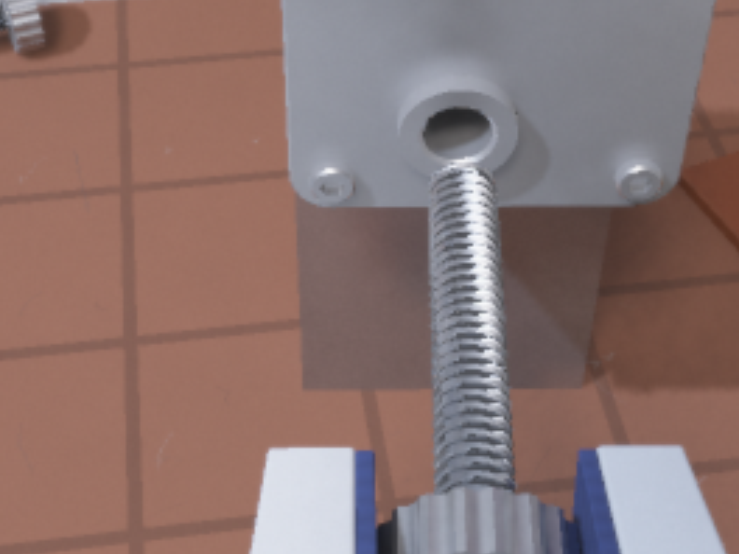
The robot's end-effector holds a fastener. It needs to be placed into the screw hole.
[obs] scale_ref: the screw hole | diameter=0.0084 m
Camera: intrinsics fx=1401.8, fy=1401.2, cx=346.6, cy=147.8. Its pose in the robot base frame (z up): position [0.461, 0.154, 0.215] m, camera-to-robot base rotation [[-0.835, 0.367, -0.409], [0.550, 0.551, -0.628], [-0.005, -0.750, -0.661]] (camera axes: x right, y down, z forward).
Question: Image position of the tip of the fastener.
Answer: [462, 183]
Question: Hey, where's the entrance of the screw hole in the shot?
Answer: [458, 136]
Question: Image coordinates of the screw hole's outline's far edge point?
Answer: [460, 162]
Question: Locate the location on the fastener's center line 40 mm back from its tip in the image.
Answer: [474, 479]
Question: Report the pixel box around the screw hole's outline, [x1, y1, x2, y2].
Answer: [423, 110, 492, 162]
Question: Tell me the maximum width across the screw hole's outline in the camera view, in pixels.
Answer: 70 px
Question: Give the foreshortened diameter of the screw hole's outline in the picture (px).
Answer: 52 px
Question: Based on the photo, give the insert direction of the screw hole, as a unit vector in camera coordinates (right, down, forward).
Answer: [-0.01, -0.66, 0.75]
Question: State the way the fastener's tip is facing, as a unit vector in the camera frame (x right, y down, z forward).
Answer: [0.03, -0.69, 0.73]
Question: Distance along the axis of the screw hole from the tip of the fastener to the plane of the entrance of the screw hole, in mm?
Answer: 8.4 mm
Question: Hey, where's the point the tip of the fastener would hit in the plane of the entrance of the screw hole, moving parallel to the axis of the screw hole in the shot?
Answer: [457, 136]
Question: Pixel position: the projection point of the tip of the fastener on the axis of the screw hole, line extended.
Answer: [462, 183]
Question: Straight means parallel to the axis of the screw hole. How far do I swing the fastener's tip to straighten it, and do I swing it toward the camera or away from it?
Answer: 2°, away from the camera
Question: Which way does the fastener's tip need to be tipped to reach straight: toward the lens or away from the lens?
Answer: Away from the lens, by 2°.
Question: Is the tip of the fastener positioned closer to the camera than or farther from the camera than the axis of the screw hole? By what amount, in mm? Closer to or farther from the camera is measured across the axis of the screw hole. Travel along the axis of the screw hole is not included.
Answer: 0.0 mm
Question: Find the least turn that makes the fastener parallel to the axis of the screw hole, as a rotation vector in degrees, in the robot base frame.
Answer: [2, -1, 2]
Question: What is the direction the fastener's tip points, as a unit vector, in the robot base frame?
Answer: [-0.57, -0.82, 0.04]
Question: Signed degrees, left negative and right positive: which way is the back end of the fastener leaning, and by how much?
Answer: -2°
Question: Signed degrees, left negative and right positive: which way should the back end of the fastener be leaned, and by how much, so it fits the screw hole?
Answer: +2°
